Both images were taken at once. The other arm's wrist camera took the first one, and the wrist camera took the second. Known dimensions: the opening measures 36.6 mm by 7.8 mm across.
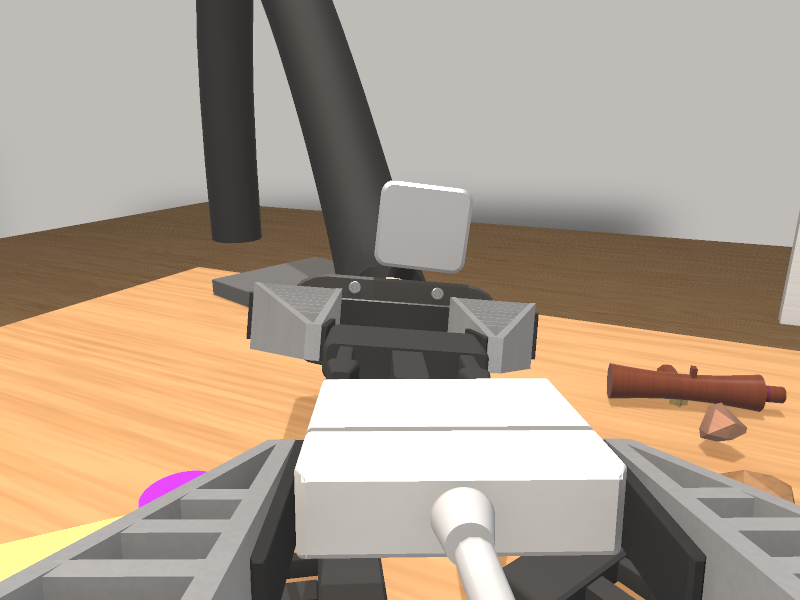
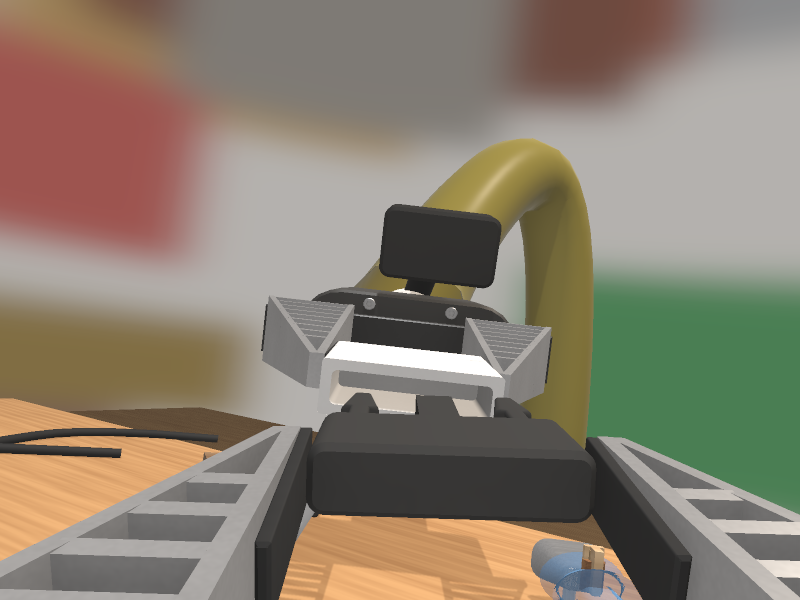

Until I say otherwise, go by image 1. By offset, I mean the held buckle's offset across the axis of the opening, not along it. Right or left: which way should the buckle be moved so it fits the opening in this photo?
right

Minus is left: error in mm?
-4.2 mm

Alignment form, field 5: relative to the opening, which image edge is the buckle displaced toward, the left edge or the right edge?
Left edge
